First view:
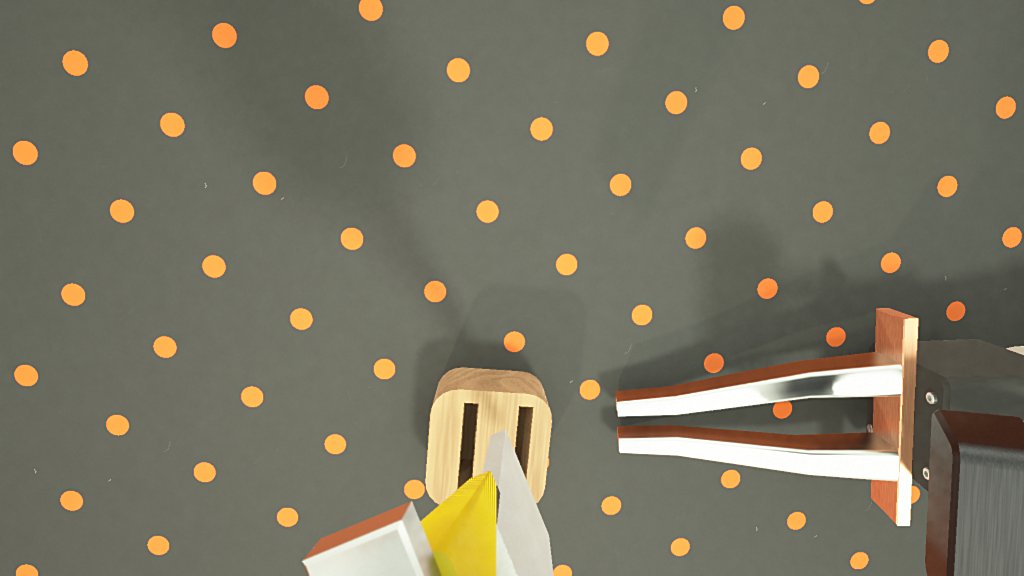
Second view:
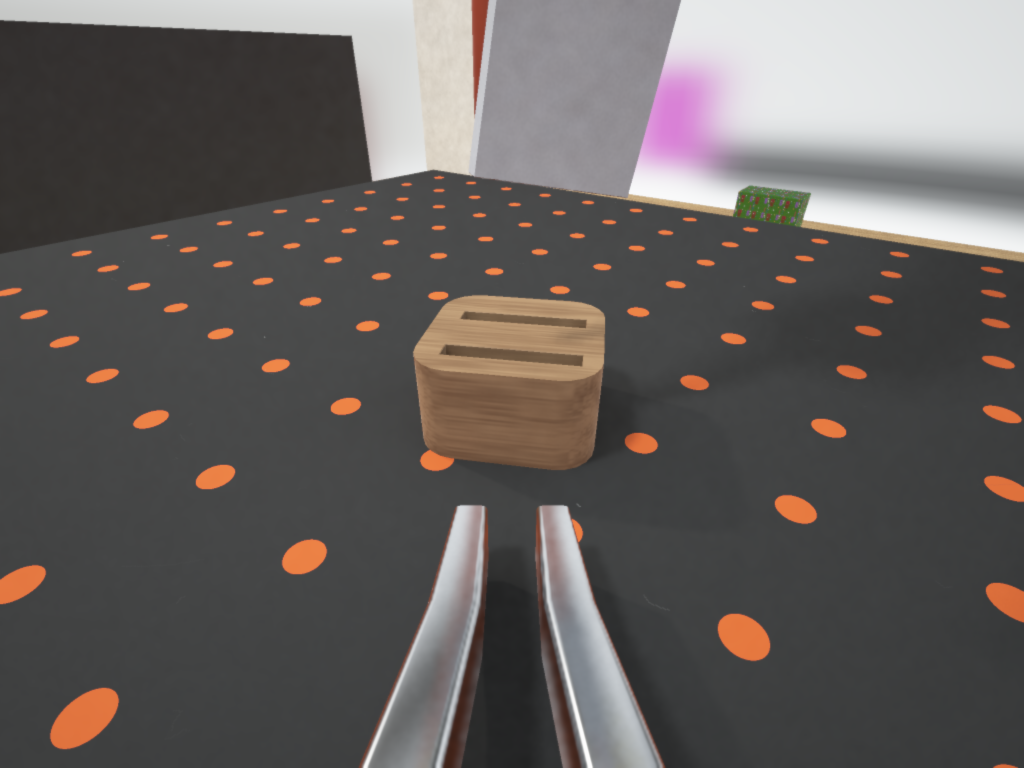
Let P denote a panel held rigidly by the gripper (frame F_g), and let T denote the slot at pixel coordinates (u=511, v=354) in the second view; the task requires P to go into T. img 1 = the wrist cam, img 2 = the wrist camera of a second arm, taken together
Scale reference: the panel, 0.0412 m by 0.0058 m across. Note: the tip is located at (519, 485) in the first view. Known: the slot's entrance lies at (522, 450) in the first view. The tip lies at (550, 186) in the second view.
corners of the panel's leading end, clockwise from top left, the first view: (490, 435), (505, 428), (549, 535), (534, 541)
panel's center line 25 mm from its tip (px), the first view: (519, 514)
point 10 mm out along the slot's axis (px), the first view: (523, 461)
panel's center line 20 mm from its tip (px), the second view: (569, 94)
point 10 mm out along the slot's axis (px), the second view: (511, 323)
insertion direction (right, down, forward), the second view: [0.00, 0.84, 0.54]
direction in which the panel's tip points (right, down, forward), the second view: [-0.17, 0.86, 0.49]
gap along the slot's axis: 46.2 mm
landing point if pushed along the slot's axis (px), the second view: (544, 349)
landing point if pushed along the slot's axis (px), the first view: (513, 430)

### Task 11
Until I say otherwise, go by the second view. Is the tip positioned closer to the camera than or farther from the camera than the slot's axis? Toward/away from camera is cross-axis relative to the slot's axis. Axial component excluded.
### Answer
farther

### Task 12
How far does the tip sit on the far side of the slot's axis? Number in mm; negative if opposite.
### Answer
+3.5

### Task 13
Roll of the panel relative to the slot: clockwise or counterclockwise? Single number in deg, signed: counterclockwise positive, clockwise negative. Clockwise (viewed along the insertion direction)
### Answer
+27

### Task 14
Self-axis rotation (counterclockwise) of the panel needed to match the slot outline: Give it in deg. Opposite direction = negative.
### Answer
-27

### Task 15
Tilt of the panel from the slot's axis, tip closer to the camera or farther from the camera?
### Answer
closer

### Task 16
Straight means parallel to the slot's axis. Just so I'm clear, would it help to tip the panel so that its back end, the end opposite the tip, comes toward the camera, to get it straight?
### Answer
Yes

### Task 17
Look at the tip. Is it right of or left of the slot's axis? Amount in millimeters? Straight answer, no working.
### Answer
9.8 mm right

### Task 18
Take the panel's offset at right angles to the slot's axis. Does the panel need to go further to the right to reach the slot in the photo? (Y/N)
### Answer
N

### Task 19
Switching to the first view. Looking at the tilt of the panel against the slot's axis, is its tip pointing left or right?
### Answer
right

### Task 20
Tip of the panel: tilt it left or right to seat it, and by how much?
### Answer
Left by 3°
